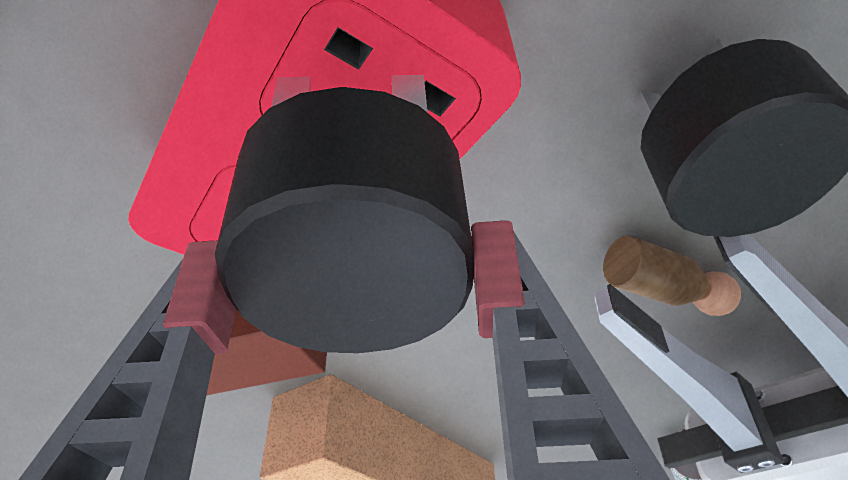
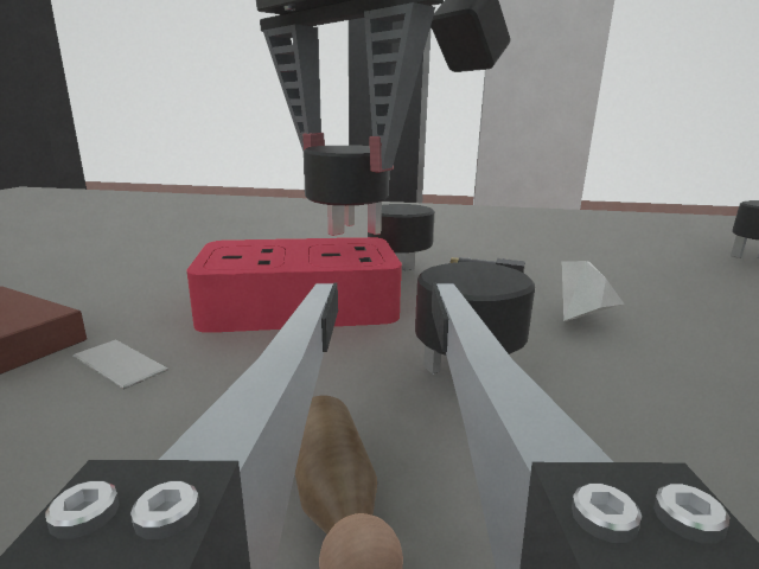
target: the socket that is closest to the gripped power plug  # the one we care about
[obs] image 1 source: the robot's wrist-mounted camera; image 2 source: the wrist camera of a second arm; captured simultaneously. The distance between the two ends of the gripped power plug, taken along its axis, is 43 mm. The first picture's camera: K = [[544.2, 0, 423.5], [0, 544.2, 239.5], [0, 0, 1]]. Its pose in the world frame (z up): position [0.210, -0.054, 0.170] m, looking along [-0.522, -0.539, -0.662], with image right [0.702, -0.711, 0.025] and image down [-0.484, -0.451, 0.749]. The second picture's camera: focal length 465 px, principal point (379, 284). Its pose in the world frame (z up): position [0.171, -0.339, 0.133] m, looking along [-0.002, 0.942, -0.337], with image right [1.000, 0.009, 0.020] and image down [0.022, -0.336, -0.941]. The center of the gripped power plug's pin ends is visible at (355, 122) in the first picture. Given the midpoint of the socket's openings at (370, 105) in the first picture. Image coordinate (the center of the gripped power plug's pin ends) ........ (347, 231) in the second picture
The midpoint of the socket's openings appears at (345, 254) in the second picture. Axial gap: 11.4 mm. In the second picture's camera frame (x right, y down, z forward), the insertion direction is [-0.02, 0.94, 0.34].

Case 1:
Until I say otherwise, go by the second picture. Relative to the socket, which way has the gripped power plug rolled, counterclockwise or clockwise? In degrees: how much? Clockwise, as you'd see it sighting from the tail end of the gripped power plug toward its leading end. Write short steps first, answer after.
Across its leading end, its midline runs from (330, 235) to (363, 228)
Matched to the socket, that would run from (325, 232) to (368, 231)
So it's rolled about 34° counterclockwise
=> counterclockwise, 34 deg
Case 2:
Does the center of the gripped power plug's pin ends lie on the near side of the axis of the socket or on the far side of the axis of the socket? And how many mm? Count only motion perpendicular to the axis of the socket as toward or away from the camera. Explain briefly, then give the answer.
The second picture: leading end at (347, 231), socket at (345, 254)
The first picture: leading end at (355, 122), socket at (370, 105)
Let g be the gap along the axis, d the offset away from the second picture's camera, and s the offset to the right in the second picture
s ≈ 1.3 mm
In the second picture it looks 12.1 mm out along the axis: 0.96 g + 0.28 d = 12.1
In the first picture it looks -2.9 mm across the axis (right is positive): -0.84 d + 0.54 s = -2.9
Solving: g = 11.4 mm, d = 4.3 mm
=> far side, 4.3 mm
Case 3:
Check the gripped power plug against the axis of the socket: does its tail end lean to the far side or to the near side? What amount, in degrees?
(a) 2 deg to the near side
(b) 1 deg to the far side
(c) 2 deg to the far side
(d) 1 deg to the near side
a
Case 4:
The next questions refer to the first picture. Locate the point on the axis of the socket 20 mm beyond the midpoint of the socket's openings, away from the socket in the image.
(366, 162)
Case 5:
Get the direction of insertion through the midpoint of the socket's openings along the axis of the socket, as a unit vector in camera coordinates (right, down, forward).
[-0.03, -0.75, 0.66]
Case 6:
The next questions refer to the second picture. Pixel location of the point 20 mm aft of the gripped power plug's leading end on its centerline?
(347, 194)
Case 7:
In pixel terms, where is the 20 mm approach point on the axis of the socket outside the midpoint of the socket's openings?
(344, 217)
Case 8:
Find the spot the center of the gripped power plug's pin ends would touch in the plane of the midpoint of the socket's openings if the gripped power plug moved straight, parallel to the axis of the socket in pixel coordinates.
(347, 252)
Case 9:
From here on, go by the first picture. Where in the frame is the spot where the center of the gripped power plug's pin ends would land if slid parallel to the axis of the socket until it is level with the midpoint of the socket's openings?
(358, 91)
